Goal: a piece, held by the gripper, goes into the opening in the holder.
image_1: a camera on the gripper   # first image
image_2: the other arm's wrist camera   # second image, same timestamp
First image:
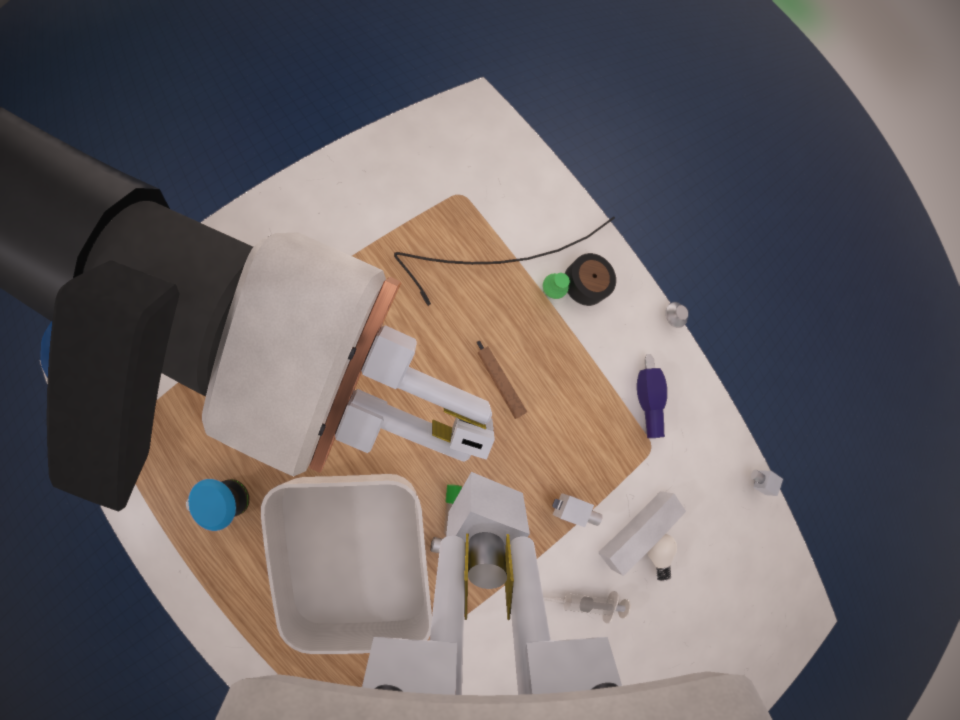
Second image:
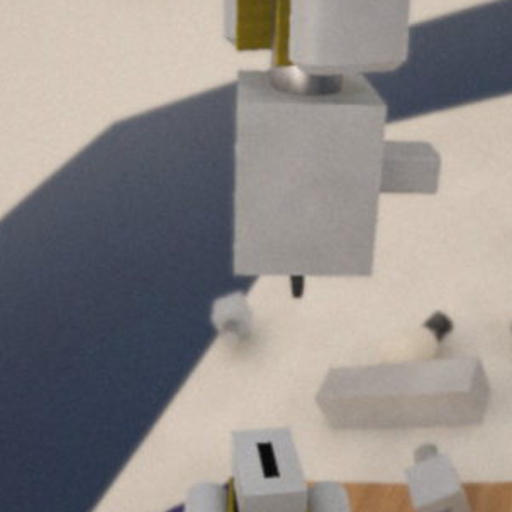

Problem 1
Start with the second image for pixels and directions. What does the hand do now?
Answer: Roll the piece 7° counterclockwise, as seen from its back end. Move the piece 3.0 mm left and 7.2 mm toward the camera. Then slide it straight in.

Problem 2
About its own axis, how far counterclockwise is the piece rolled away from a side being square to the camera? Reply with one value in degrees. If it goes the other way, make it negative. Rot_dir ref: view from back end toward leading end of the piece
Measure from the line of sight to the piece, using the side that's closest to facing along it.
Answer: 5

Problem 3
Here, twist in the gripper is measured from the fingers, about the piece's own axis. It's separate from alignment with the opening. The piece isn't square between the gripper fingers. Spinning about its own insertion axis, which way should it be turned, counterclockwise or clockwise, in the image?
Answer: counterclockwise
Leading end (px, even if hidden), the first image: [485, 491]
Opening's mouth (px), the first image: [472, 444]
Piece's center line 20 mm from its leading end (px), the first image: [486, 524]
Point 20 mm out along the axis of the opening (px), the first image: [471, 467]
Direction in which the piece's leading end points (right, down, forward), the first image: [-0.01, -0.26, 0.96]
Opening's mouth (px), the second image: [267, 459]
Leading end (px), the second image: [295, 288]
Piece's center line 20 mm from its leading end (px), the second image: [302, 159]
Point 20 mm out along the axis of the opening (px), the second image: [272, 354]
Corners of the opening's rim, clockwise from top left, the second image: [256, 443], [271, 441], [280, 477], [264, 478]
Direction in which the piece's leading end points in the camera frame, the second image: [-0.02, 0.93, 0.37]
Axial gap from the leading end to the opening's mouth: 27.1 mm
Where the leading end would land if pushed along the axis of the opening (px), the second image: [287, 432]
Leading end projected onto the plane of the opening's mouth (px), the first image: [483, 457]
